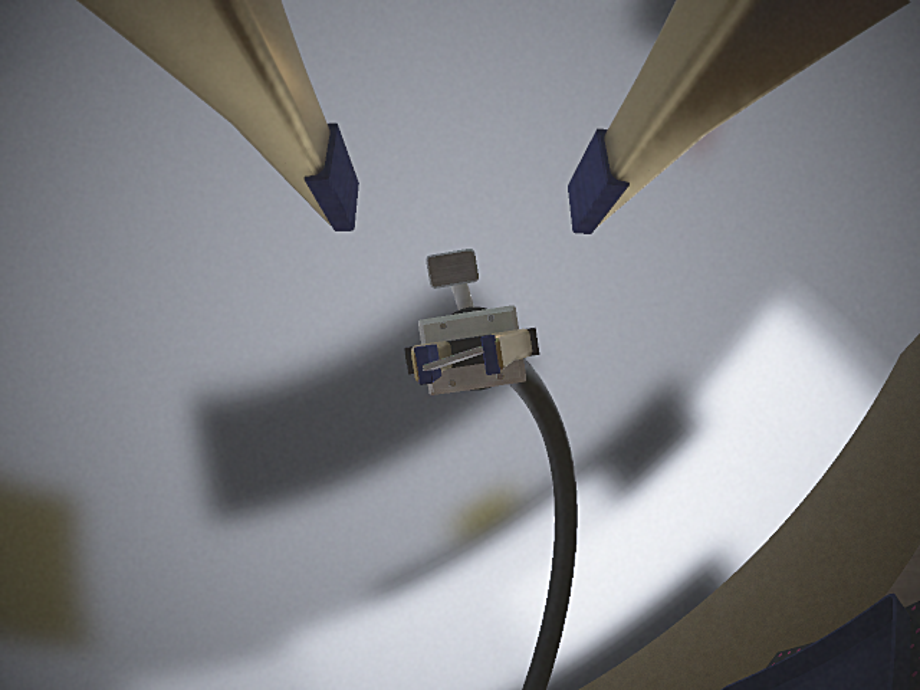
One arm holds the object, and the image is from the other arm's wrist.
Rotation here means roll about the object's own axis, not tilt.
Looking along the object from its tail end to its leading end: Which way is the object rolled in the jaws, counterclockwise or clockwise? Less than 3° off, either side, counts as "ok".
Clockwise
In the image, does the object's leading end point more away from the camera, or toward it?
Toward
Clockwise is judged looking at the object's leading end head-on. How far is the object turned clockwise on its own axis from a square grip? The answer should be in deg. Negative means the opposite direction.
-10
